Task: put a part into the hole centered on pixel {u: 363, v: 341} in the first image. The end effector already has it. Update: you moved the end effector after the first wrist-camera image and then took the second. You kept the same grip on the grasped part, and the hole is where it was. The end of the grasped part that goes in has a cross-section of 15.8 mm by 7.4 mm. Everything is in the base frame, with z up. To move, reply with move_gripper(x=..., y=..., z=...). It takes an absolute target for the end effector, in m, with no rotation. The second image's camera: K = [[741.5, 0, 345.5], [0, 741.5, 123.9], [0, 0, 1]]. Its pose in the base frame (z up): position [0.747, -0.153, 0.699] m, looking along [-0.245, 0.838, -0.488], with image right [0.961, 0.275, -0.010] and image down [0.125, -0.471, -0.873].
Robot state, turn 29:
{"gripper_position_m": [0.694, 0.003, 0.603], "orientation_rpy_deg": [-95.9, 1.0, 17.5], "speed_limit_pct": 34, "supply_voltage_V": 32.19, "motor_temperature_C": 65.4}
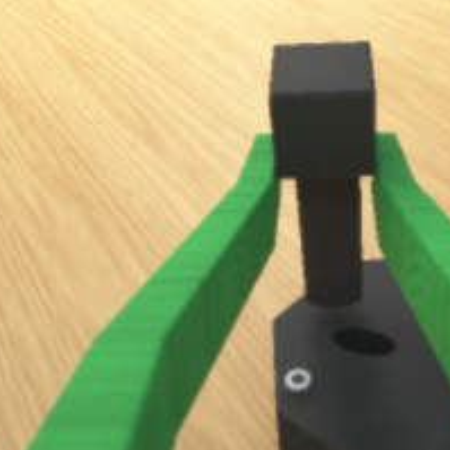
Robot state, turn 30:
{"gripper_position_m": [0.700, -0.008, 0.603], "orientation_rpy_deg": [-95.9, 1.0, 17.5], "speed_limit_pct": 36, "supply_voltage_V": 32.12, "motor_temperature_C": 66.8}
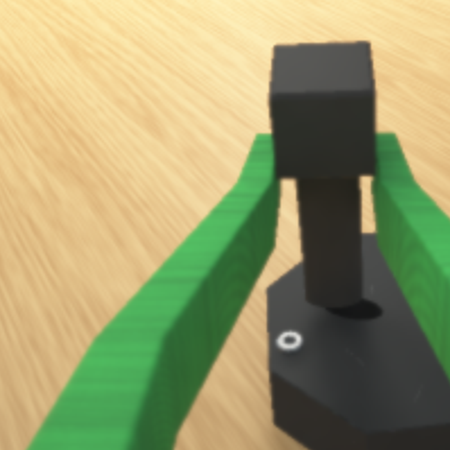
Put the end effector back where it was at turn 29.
move_gripper(x=0.694, y=0.003, z=0.603)
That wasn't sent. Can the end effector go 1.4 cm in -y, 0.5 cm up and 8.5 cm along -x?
move_gripper(x=0.615, y=-0.022, z=0.608)
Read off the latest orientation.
[-95.9, 1.0, 17.5]
